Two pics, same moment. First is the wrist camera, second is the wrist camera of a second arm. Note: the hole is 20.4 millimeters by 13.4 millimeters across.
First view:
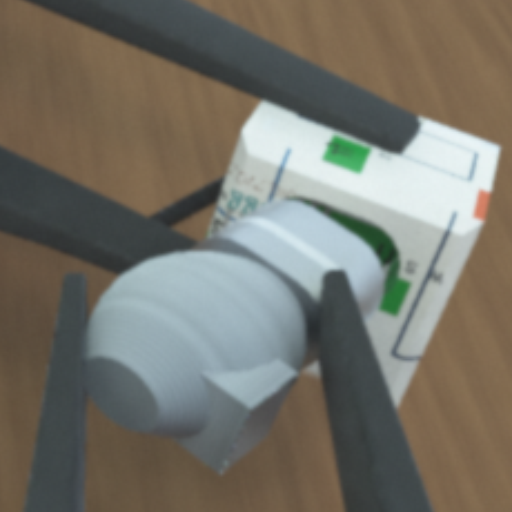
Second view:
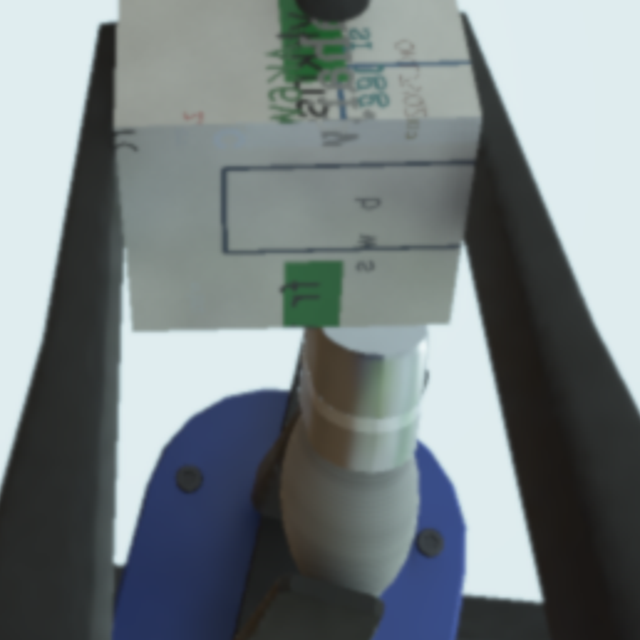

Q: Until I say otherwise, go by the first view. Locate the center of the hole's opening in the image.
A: (325, 252)
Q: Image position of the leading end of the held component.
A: (316, 260)
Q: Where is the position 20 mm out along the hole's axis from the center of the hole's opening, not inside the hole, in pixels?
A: (295, 318)
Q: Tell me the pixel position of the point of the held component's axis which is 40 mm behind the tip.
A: (128, 389)
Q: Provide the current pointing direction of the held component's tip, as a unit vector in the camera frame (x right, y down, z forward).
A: [0.59, -0.38, 0.72]
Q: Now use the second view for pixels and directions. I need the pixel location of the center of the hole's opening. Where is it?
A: (321, 218)
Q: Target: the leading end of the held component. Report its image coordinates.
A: (367, 306)
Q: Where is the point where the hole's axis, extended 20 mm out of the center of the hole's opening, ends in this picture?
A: (315, 333)
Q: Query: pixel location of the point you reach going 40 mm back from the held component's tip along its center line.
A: (340, 575)
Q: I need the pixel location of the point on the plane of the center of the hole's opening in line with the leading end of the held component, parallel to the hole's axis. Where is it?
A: (375, 218)
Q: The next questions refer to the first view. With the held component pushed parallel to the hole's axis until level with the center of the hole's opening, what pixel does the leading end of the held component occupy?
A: (337, 215)
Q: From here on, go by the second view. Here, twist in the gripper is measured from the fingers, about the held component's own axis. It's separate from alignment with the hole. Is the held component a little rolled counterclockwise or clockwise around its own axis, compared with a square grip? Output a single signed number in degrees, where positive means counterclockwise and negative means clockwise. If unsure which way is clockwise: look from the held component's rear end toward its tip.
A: -21.2
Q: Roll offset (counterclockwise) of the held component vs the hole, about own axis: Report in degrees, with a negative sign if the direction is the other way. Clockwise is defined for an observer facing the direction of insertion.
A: -4.0
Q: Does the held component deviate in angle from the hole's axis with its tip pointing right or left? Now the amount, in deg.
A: right, 1.0°
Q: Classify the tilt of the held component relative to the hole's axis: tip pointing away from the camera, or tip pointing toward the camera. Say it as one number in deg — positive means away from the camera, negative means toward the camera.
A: 18.2
